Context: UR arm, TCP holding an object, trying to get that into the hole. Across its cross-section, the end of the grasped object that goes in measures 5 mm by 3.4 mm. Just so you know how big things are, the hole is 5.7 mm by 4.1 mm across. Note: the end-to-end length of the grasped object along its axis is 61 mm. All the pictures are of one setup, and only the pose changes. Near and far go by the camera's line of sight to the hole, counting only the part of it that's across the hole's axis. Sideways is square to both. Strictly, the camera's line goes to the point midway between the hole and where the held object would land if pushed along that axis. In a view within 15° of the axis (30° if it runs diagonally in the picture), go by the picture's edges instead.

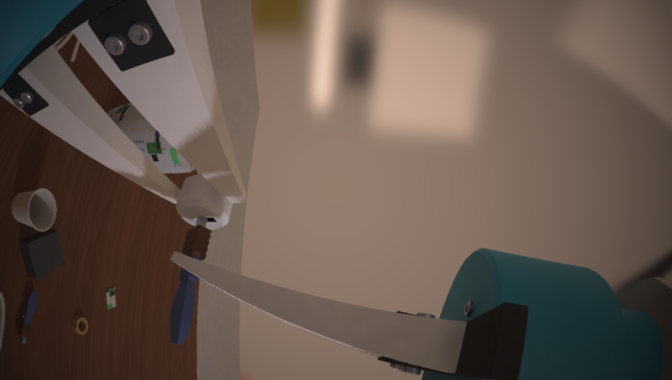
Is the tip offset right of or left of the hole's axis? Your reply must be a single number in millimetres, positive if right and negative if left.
-4.1

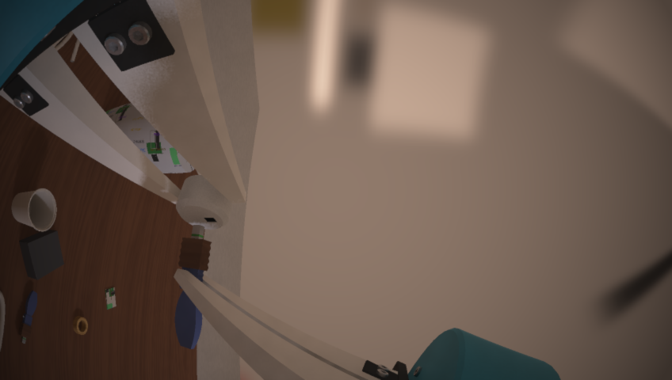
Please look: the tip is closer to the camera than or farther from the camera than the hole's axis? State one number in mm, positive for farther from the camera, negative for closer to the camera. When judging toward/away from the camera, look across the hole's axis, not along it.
3.8
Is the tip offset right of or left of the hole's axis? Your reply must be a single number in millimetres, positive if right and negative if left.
-4.9

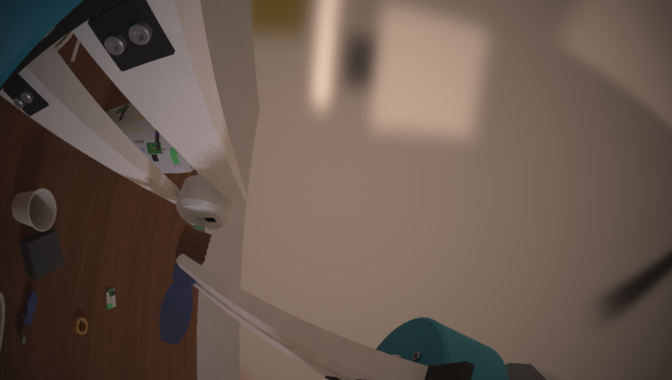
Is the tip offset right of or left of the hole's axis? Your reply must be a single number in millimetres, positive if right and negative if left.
-4.5

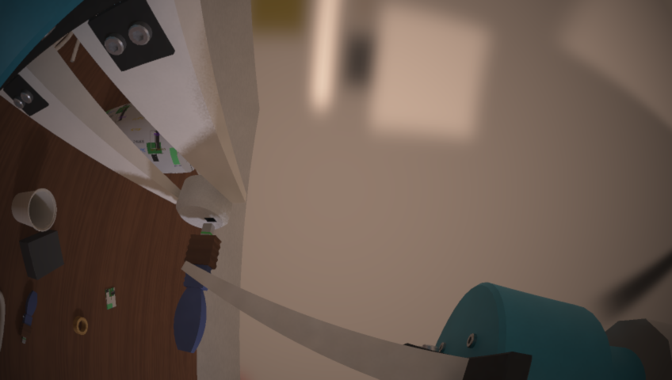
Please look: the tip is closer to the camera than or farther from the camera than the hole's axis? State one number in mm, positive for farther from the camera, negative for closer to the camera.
0.0
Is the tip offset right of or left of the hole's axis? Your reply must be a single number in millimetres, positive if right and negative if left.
0.0

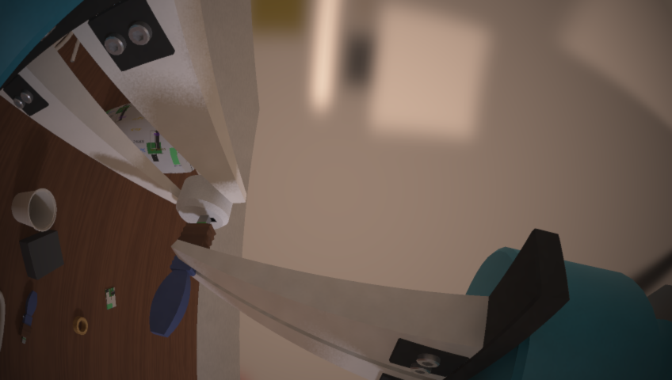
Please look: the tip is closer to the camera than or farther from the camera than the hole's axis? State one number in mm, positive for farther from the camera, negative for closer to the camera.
-2.1
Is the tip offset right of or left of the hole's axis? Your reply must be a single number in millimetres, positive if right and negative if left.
-2.5

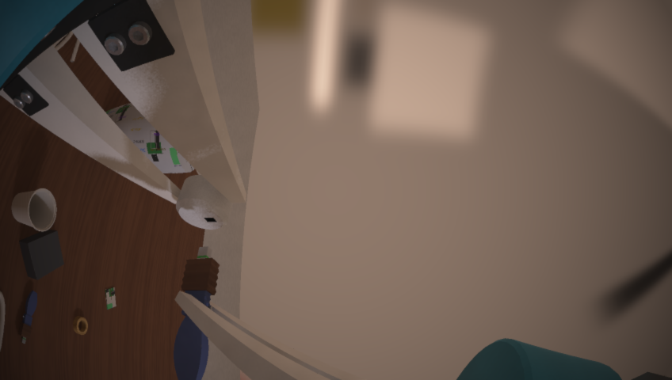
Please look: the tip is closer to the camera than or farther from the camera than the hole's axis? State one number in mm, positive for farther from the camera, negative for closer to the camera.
-3.4
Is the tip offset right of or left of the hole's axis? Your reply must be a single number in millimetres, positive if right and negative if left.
1.0

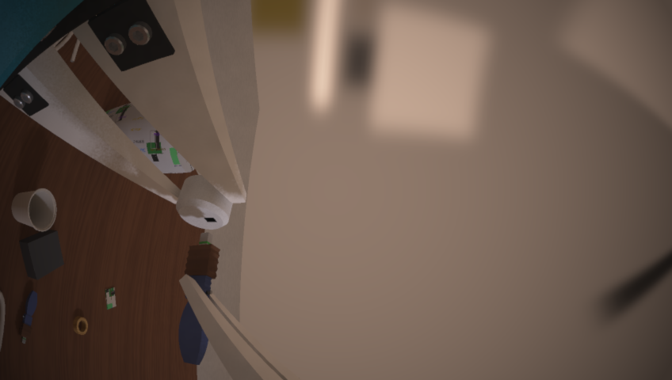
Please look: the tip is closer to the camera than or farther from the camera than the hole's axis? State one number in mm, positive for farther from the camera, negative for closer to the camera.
0.2

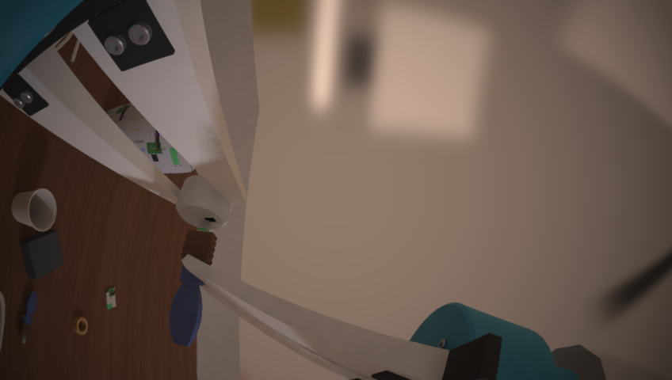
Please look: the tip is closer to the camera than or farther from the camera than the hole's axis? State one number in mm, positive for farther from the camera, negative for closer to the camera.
2.4
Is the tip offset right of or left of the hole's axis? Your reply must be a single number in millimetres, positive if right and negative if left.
-2.2
